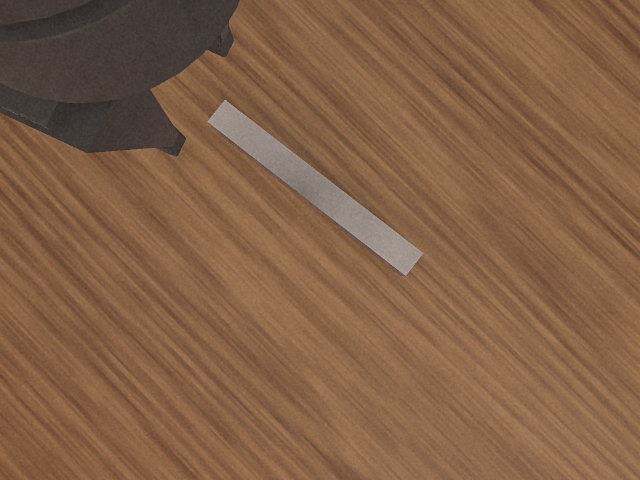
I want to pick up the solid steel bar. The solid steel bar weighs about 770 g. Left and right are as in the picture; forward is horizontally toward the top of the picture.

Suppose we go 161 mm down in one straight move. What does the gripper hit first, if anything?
The solid steel bar
